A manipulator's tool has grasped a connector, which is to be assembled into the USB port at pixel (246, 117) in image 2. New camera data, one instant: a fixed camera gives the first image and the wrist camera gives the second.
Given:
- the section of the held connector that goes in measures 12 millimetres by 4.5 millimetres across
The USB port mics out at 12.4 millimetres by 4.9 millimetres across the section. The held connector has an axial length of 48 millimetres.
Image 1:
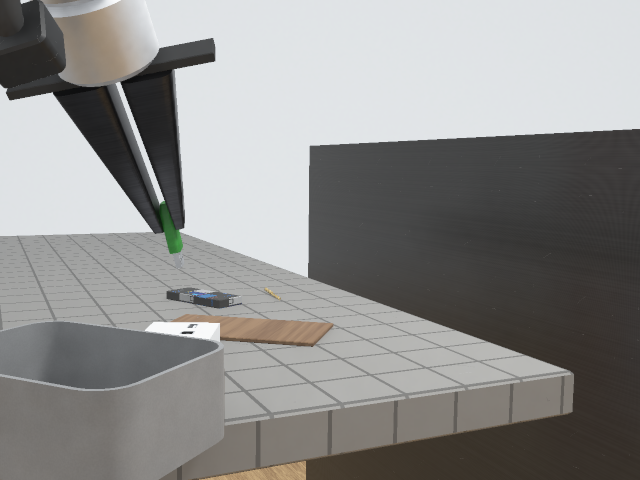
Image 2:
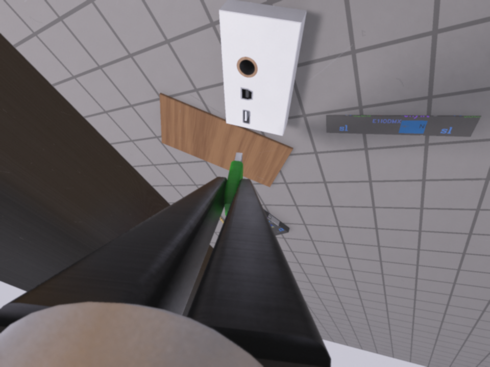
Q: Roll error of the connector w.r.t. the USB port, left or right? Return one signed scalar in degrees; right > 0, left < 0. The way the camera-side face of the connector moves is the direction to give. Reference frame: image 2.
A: -1.9

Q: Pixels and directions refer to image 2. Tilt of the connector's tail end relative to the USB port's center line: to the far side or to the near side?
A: near side
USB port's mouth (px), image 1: (192, 325)
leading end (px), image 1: (180, 266)
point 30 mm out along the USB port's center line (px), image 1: (192, 285)
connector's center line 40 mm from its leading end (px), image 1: (167, 212)
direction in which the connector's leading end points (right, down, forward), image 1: [0.18, 0.95, 0.26]
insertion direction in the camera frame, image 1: [-0.01, 0.99, 0.11]
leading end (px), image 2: (239, 159)
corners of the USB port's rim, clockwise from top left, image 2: (243, 110), (249, 111), (249, 123), (243, 122)
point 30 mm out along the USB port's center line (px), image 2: (234, 142)
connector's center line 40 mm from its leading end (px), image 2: (231, 200)
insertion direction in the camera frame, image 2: [0.30, -0.78, 0.55]
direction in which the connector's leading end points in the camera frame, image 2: [0.11, -0.71, 0.69]
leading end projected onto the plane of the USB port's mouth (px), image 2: (256, 120)
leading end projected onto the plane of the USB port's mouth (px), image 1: (181, 325)
